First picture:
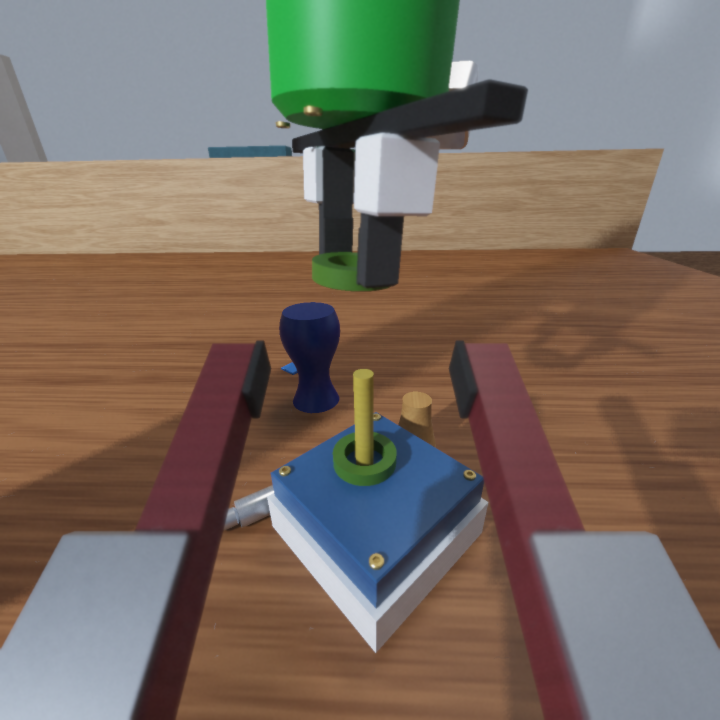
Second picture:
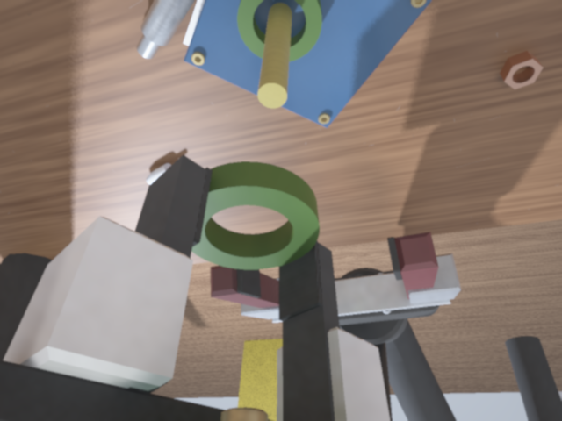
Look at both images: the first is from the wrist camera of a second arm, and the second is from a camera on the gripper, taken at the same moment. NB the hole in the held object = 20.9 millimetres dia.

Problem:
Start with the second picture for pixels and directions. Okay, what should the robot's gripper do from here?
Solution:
Swing the held object's rear end 4° left and 2° away from the camera, pivoting on its leading end. Then push it straight on.
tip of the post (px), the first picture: (363, 373)
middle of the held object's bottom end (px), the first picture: (353, 279)
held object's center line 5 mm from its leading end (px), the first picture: (354, 267)
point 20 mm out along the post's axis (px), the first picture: (362, 333)
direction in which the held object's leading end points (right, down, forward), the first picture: [-0.06, 0.89, 0.46]
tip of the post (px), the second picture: (272, 96)
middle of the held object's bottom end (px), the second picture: (250, 209)
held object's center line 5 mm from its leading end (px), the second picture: (249, 225)
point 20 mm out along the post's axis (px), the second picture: (268, 139)
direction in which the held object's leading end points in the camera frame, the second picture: [-0.02, -0.77, 0.63]
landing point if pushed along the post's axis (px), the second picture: (263, 100)
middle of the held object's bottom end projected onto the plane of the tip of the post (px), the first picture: (356, 374)

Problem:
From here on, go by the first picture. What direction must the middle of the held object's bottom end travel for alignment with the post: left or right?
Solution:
right

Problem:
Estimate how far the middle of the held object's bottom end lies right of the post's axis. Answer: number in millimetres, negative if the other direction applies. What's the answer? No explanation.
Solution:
-3.3
